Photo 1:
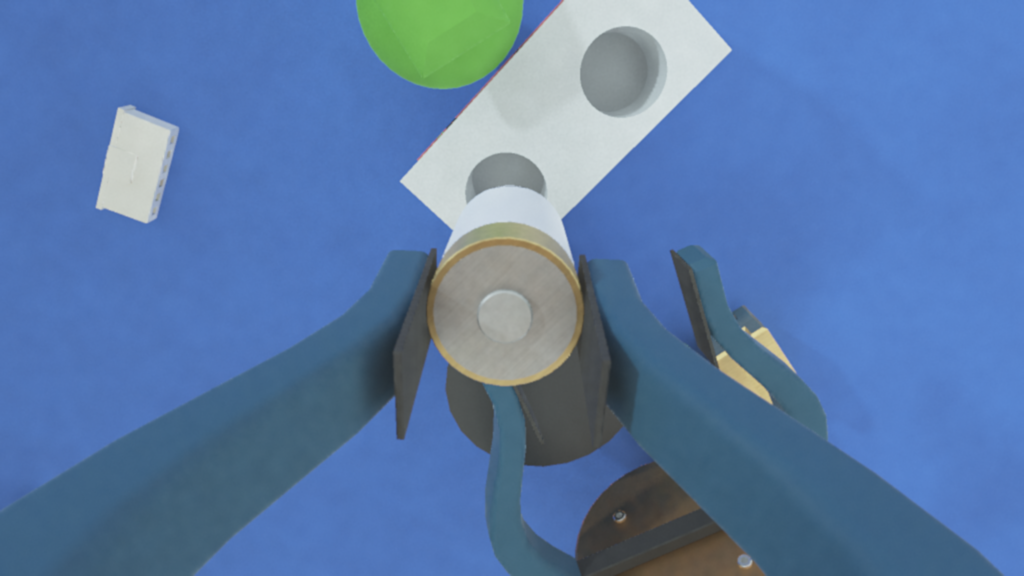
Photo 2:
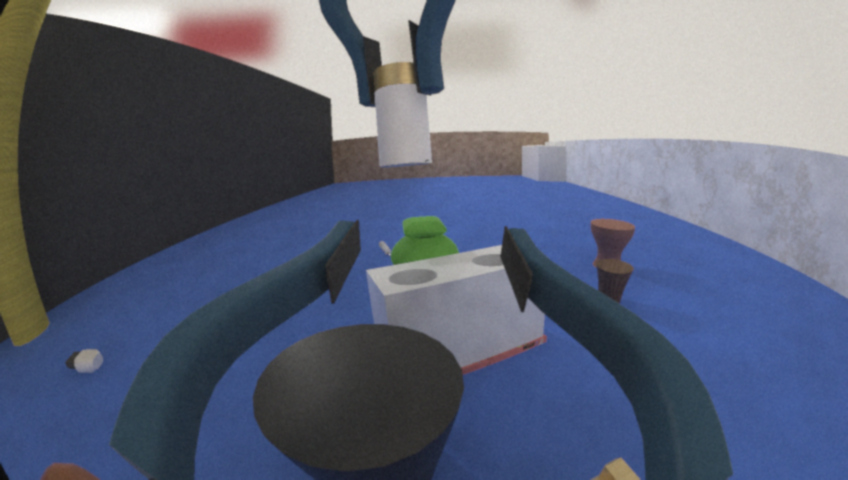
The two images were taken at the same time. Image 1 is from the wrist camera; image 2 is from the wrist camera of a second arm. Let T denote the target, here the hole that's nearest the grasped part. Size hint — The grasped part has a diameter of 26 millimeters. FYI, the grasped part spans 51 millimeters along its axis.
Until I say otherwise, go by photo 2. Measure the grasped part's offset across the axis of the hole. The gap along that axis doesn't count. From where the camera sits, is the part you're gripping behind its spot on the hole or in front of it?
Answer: In front
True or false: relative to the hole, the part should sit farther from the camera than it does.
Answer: True
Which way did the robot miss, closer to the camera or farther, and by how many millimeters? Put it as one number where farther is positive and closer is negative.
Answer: -1.4 mm
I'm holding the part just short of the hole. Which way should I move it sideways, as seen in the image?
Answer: Left.
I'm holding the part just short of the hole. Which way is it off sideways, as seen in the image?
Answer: Right.
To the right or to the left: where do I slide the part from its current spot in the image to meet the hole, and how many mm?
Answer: To the left, 1.4 mm
